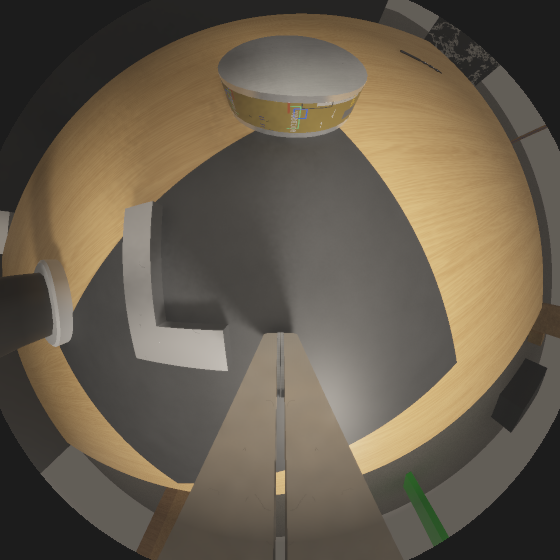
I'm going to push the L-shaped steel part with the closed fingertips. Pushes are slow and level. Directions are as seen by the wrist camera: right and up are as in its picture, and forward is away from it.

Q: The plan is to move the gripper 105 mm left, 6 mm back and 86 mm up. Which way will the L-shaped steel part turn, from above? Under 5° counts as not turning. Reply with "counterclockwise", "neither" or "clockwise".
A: counterclockwise
